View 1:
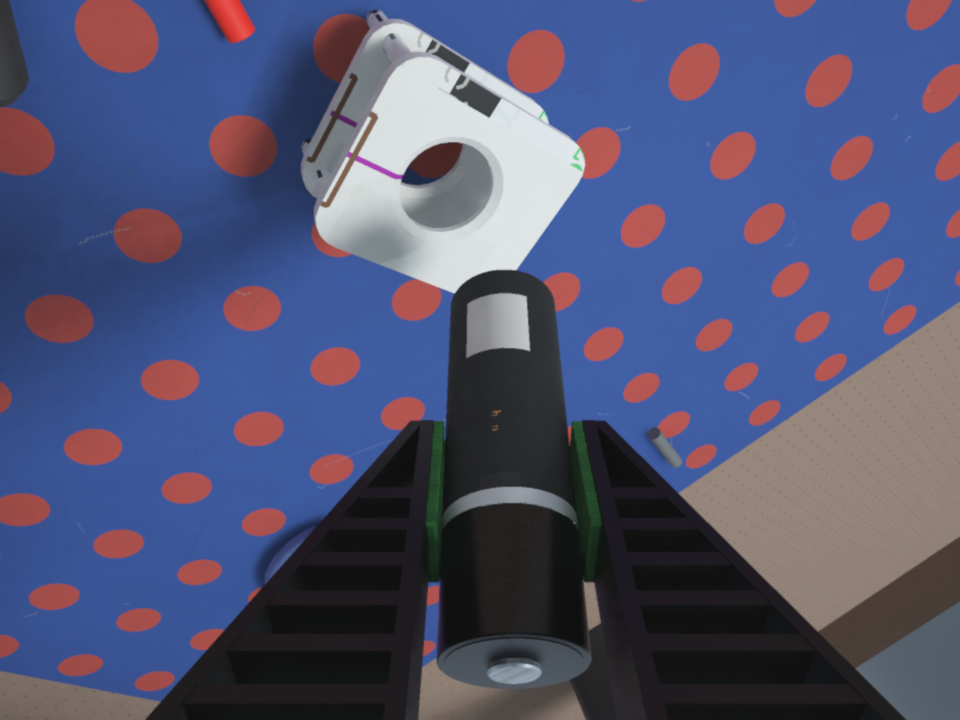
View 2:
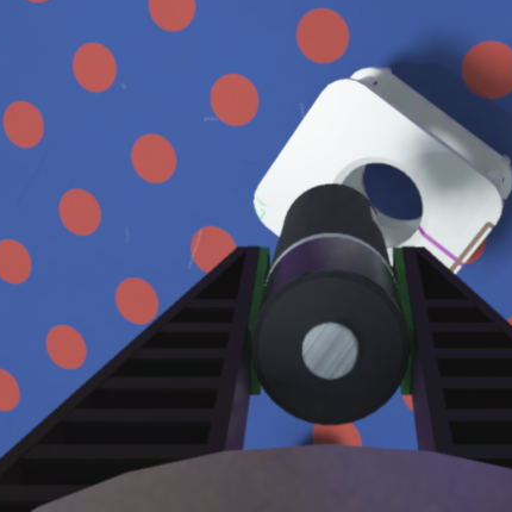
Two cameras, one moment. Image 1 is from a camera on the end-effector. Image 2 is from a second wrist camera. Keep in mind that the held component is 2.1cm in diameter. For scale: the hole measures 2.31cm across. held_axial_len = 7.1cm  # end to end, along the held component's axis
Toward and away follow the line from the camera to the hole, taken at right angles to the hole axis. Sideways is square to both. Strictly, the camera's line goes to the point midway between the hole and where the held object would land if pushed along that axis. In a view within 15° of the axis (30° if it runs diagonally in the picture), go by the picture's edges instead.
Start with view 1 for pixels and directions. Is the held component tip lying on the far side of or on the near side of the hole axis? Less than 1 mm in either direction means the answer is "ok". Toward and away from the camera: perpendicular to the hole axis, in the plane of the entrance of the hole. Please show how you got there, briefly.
View 1: tip at (502, 307), hole at (449, 192)
View 2: tip at (331, 231), hole at (377, 207)
Let g be the gap along the axis, d the offset away from view 1's camera, and s the offset to the right in view 1
s ≈ -2.6 mm
In view 1 it looks 24.8 mm out along the axis: 0.53 g + 0.85 d + 0.01 s = 24.8
In view 2 it looks 10.4 mm out along the axis: 0.38 g - 0.39 d + 0.84 s = 10.4
Solving: g = 38.5 mm, d = 5.2 mm
So: far side
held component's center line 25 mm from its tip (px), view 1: (505, 404)
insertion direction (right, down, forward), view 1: [-0.31, -0.63, 0.71]
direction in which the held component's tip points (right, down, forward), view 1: [0.00, -0.74, 0.67]
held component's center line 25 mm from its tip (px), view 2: (331, 261)
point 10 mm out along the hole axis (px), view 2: (367, 219)
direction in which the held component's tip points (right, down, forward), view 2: [0.00, -0.04, 1.00]
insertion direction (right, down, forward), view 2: [0.31, -0.14, 0.94]
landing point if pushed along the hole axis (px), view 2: (378, 185)
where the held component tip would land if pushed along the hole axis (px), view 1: (449, 214)
